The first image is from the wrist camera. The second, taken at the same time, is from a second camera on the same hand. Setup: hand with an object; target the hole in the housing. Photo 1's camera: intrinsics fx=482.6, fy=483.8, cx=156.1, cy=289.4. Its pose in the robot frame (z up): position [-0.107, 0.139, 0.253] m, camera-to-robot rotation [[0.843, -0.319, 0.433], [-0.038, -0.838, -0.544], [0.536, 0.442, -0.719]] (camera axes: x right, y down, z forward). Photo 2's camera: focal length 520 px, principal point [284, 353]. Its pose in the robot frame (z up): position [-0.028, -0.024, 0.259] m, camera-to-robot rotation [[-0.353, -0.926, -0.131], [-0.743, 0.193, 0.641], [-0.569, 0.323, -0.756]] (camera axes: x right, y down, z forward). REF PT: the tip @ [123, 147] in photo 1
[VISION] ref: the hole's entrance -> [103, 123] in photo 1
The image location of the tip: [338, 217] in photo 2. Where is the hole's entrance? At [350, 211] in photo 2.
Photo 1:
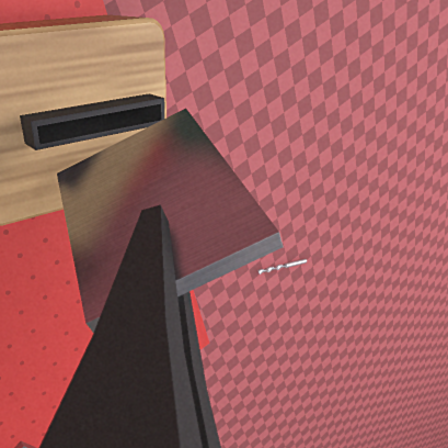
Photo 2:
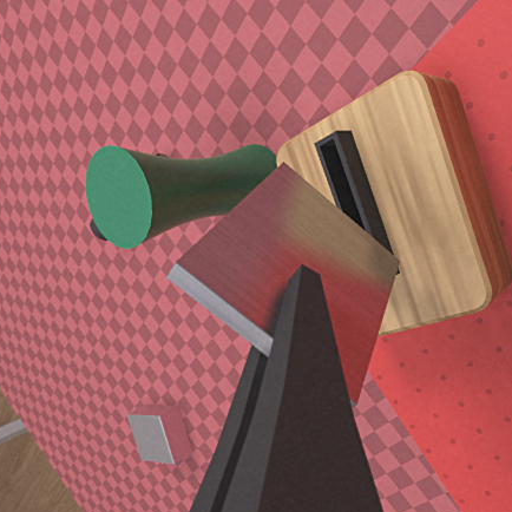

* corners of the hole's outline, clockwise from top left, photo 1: [36, 126], [161, 103], [161, 120], [40, 144]
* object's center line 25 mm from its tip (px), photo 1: [136, 176]
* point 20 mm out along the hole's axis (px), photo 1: [125, 132]
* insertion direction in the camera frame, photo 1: [-0.54, -0.44, 0.72]
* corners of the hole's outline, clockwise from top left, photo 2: [319, 146], [333, 138], [381, 276], [366, 281]
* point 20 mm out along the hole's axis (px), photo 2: [326, 217]
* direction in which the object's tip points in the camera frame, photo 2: [0.30, -0.56, 0.77]
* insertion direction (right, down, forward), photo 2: [0.57, -0.32, 0.76]
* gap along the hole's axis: 21 mm
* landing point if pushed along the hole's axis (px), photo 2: [362, 211]
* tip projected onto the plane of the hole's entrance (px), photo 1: [100, 136]
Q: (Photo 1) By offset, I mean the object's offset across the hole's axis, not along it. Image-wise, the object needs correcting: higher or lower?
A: Higher
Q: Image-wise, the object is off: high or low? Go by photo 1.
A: Low
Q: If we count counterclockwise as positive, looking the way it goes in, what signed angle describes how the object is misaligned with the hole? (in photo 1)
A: 23°
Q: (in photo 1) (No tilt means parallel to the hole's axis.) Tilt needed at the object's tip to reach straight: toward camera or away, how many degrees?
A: Toward, 11°
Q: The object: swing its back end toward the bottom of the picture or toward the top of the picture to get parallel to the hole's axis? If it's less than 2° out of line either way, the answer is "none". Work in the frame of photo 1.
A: up
